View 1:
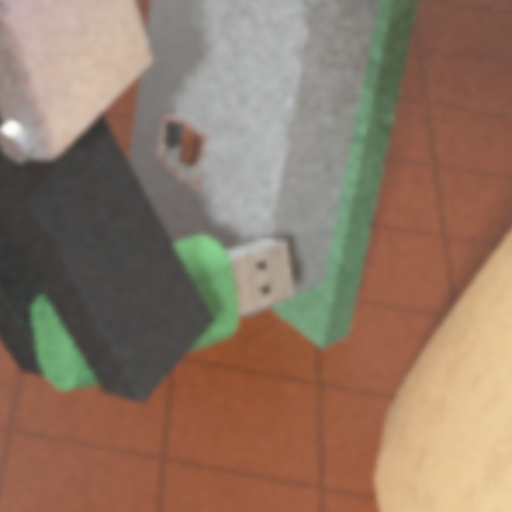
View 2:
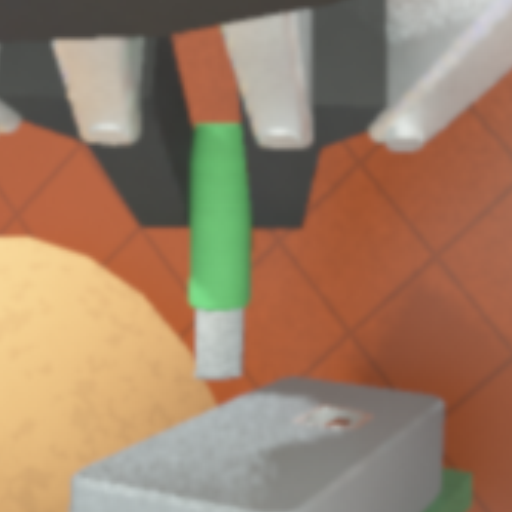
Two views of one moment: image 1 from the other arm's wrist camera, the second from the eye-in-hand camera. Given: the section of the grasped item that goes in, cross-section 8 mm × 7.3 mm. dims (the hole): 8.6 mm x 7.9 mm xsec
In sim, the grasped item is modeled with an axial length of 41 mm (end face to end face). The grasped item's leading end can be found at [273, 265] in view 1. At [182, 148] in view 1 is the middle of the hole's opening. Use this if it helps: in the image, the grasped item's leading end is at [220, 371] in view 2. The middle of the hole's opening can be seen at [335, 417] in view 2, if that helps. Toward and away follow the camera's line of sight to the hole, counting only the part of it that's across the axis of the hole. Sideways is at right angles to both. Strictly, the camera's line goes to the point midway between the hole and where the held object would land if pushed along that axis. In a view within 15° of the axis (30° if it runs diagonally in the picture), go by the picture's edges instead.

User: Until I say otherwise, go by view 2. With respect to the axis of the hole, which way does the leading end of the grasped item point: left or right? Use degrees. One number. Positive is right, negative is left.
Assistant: 1.2
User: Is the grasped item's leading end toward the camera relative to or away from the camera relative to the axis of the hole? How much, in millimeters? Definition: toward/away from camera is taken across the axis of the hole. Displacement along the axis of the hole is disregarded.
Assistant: away, 15.7 mm
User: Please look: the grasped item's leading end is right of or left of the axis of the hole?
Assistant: left
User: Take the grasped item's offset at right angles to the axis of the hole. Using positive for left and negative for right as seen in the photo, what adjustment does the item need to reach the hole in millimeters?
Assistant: -18.7 mm
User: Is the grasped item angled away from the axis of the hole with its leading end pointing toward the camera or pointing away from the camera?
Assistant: away
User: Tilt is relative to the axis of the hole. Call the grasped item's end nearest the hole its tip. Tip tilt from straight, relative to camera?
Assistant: 3.9° away from the camera.
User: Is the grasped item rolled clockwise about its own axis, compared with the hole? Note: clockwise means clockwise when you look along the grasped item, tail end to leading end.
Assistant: no
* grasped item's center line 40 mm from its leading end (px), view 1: [62, 339]
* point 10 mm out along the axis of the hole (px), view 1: [134, 166]
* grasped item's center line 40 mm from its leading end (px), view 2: [223, 132]
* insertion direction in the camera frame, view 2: [-0.04, 1.00, 0.03]
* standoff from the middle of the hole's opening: 3.0 mm
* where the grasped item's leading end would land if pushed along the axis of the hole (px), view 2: [219, 390]
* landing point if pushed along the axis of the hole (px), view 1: [287, 258]
